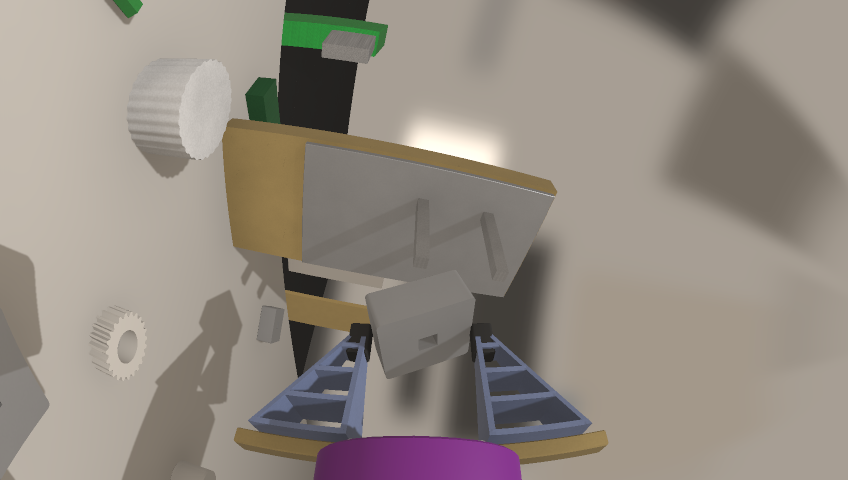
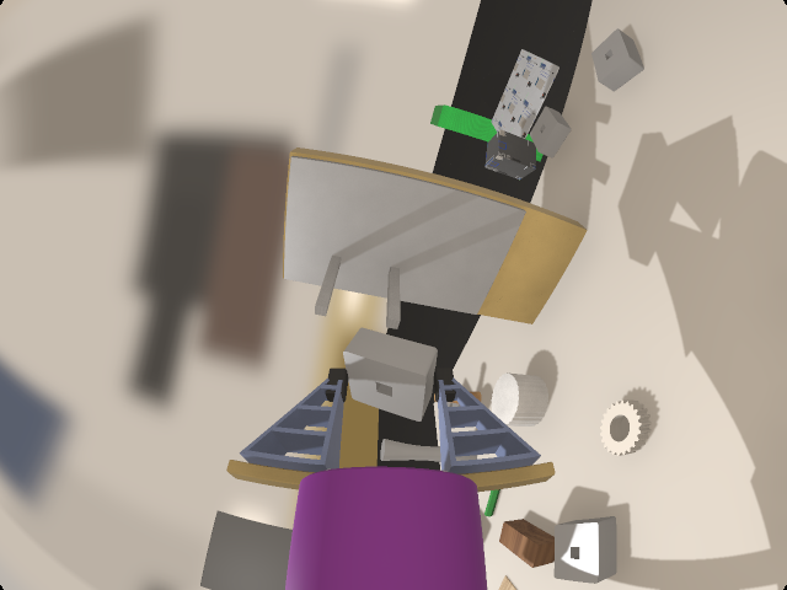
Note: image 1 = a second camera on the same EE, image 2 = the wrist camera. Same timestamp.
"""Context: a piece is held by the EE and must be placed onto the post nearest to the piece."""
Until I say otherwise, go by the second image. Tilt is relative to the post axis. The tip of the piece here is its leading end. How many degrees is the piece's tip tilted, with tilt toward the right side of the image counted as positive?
22°
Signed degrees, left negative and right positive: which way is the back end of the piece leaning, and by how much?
-22°
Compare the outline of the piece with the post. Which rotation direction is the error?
Counterclockwise
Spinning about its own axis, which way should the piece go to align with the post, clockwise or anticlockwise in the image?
It should go clockwise.
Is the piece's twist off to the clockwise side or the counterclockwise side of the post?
counterclockwise
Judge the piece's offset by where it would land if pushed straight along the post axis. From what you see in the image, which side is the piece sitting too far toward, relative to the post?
The right
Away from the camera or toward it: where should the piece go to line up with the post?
Away from it
